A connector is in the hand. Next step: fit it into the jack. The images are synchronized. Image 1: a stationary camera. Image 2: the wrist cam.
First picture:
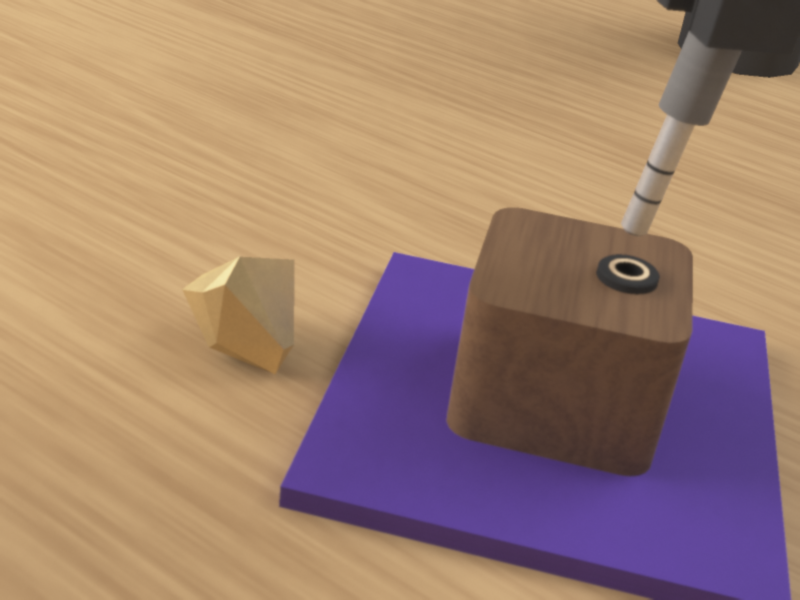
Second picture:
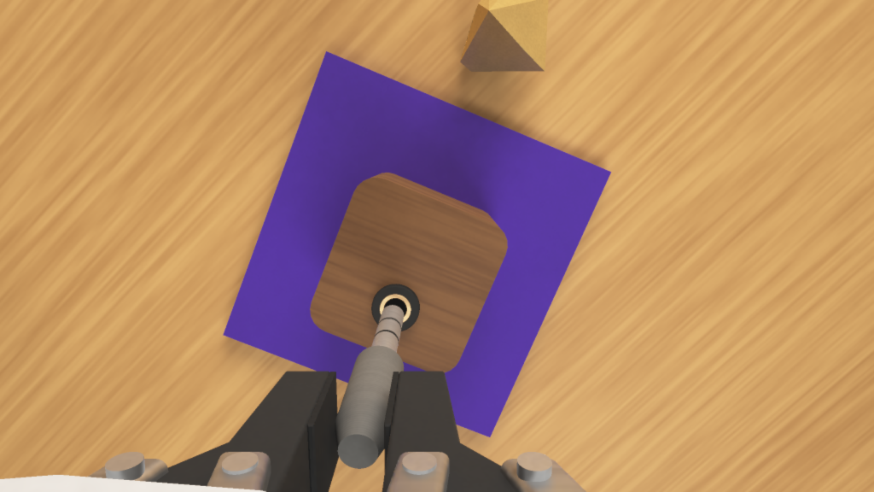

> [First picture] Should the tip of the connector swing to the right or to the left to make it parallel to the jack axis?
Right
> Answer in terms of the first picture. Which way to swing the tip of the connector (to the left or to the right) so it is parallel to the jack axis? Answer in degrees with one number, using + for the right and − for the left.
8
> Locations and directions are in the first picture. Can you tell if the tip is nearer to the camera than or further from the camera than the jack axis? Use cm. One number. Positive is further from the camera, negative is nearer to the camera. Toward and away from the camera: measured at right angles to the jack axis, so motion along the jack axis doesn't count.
-0.06
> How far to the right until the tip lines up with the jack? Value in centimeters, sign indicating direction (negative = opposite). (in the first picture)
0.14
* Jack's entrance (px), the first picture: [629, 269]
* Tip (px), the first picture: [632, 231]
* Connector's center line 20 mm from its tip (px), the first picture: [666, 154]
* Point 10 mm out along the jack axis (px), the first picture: [638, 232]
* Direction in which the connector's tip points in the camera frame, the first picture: [-0.25, 0.81, 0.53]
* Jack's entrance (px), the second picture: [395, 309]
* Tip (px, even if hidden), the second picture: [393, 314]
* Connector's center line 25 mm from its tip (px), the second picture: [382, 357]
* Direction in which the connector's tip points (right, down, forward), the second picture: [0.03, -0.30, 0.95]
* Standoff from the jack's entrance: 1.02 cm
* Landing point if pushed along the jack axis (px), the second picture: [395, 304]
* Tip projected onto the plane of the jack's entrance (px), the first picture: [623, 269]
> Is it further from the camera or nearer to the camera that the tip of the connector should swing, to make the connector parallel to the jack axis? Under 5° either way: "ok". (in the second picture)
Further
